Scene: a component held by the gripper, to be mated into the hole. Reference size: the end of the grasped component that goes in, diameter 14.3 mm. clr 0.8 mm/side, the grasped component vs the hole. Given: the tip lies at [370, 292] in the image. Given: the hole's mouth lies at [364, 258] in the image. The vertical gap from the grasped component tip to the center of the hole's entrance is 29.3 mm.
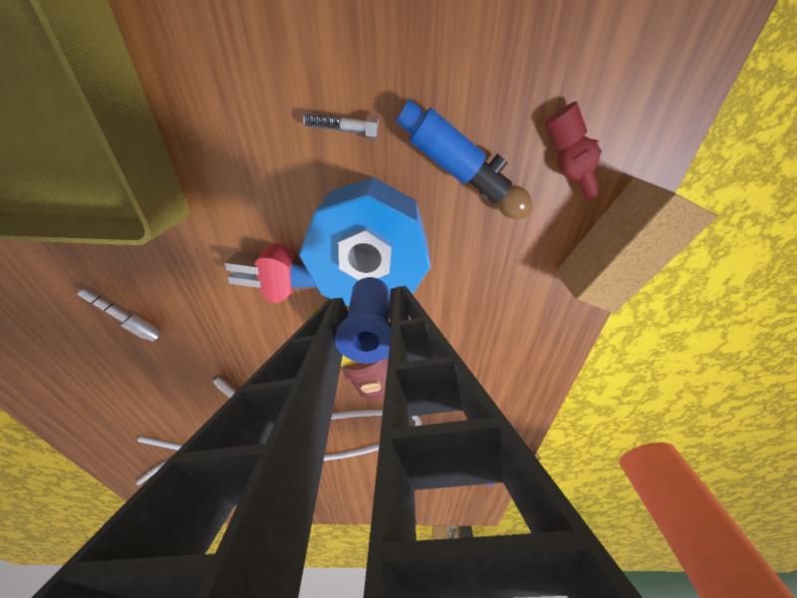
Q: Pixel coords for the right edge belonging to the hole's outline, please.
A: [381, 262]
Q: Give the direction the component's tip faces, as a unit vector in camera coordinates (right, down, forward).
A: [-0.05, -0.57, 0.82]
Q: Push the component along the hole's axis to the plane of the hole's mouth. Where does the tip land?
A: [376, 256]
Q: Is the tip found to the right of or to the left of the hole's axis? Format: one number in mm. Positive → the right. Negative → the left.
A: +5.4
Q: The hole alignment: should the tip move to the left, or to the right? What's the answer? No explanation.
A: left
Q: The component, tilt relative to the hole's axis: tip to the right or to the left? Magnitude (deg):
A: 2.8 deg left
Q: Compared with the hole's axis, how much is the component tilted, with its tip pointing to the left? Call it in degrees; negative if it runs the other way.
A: +2.8
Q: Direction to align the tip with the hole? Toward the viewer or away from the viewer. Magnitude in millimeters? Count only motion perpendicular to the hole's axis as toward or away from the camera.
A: 2.3 mm away
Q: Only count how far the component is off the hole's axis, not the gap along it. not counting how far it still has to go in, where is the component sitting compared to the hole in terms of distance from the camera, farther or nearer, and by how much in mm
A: nearer, 2.3 mm
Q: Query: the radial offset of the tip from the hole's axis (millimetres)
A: 5.9
